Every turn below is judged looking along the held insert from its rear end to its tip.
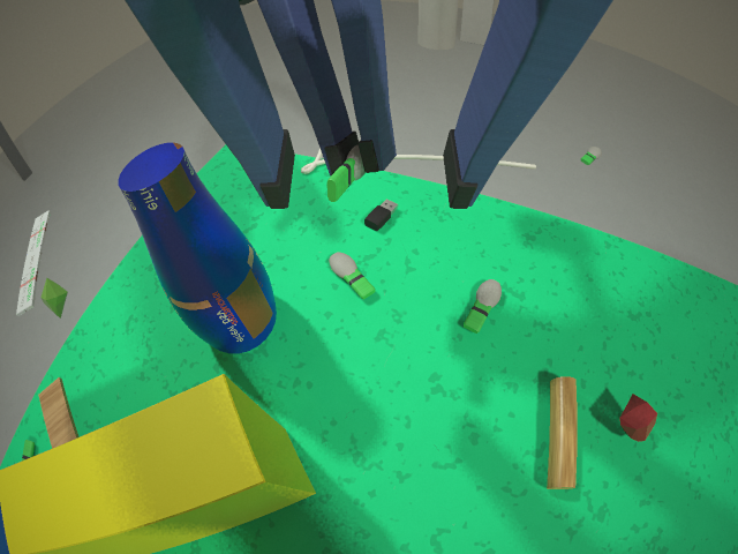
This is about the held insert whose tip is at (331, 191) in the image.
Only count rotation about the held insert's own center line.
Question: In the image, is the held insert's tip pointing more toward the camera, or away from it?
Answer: toward

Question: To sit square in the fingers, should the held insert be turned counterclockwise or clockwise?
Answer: clockwise
